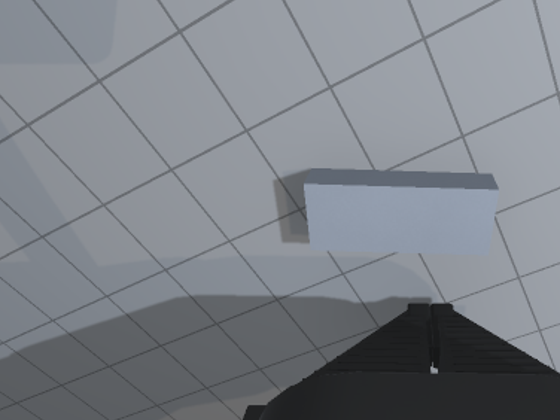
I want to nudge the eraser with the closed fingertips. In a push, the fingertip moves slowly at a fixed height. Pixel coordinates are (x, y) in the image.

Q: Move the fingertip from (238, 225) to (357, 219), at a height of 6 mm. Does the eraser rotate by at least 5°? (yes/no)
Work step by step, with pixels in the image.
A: In the image, it goes mostly right.
The center of mass is at (400, 212).
The push's line passes through the center of mass.
Pushing right, through the center of mass, slides it with almost no turn.
Answer: no
